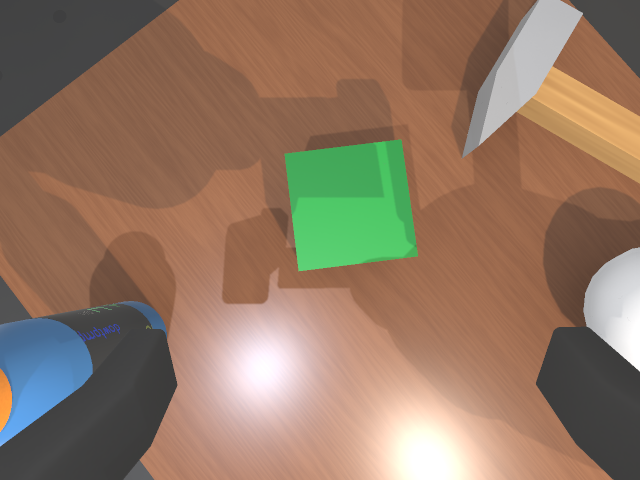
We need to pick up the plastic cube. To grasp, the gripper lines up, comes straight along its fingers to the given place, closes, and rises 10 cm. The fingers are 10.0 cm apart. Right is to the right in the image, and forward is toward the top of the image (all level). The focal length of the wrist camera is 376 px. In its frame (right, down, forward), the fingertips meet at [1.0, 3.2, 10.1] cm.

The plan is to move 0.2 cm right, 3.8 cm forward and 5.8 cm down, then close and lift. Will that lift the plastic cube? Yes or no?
Yes

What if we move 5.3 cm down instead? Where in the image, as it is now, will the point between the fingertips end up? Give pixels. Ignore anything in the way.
[344, 326]

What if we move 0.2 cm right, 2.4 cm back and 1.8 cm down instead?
[357, 423]

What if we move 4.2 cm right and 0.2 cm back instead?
[515, 367]

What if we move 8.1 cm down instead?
[341, 317]
